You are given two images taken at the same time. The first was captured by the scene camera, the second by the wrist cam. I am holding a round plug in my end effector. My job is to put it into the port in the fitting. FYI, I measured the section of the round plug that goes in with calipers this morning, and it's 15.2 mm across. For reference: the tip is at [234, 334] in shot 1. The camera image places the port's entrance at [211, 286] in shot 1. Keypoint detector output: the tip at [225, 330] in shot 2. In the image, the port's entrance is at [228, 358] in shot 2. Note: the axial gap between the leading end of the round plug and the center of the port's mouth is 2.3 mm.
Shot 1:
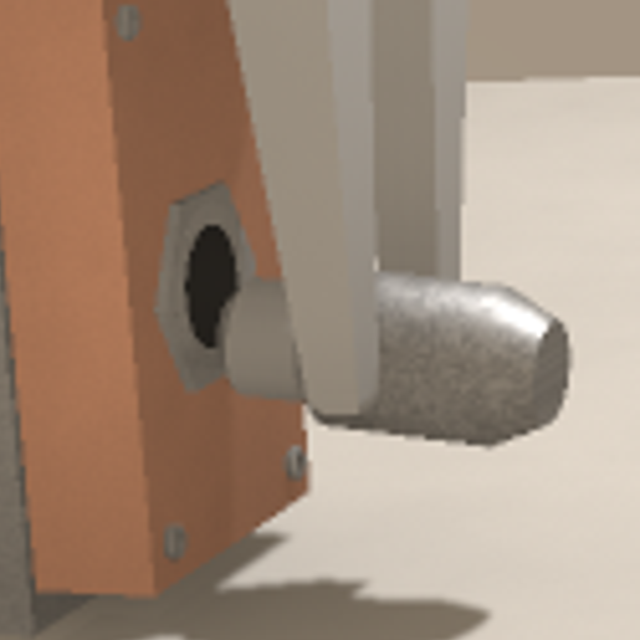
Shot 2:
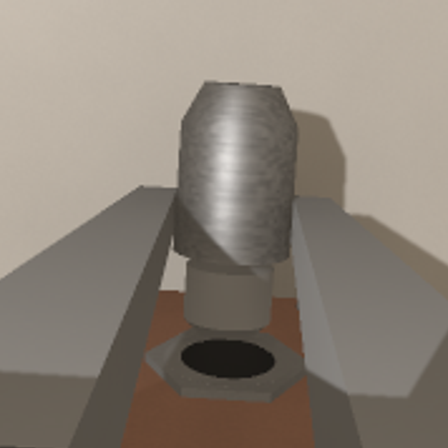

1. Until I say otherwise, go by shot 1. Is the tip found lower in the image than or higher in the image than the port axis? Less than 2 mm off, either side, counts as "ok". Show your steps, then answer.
Tip at [234, 334], port at [211, 286]
Gap along the axis ≈ 2.3 mm
Pushed straight in, it lands at [218, 334]
Its miss has a component of 47.5 px down in the image
Scale that way ≈ 7.81 px/mm
Offset = 47.5 / 7.81 = 6.1 mm
=> Lower

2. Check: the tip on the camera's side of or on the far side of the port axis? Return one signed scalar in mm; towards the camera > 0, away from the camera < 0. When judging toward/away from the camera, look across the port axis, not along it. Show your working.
Shot 1: tip at [234, 334], port at [211, 286]
Shot 2: tip at [225, 330], port at [228, 358]
Let g be the gap along the axis, d the offset away from shot 1's camera, and s the offset downward in shot 1
s ≈ 6.1 mm
In shot 1 it looks 3.0 mm out along the axis: 0.91 g + 0.42 d = 3.0
In shot 2 it looks -0.7 mm across the axis (right is positive): -0.97 d + 0.23 s = -0.7
Solving: g = 2.3 mm, d = 2.2 mm
=> -2.2

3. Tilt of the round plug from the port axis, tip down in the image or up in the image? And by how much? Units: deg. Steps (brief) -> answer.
Tip at [234, 334]
30 mm back along its center line: [451, 360]
If it were straight, that would be at [451, 338]
The difference has a component of 22.4 px down in the image
At about 7.99 px/mm, that's 22.4 / 7.99 = 2.8 mm
Its back end leans asin(2.8 / 30) = 5° that way, so its tip points up in the image
=> 5° up

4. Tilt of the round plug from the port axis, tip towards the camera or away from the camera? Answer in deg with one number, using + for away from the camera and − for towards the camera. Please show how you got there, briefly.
If it were straight, the round plug would be seen about 65° from end-on
It's seen about 66° from end-on
Its back end leans 66 - 65 = 1° away from the camera, so its tip points towards the camera
=> -1
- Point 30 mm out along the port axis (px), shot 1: [429, 289]
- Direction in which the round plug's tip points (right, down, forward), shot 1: [-0.91, -0.09, 0.41]
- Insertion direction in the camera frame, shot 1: [-0.90, 0.00, 0.43]
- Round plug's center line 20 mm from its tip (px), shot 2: [233, 217]
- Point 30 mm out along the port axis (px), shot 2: [239, 185]
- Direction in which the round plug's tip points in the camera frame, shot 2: [-0.07, 1.00, 0.06]
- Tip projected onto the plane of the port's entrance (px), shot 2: [224, 342]

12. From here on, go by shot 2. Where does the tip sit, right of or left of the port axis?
Left

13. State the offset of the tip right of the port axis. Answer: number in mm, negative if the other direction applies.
-0.7

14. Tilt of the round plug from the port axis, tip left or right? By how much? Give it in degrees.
0°
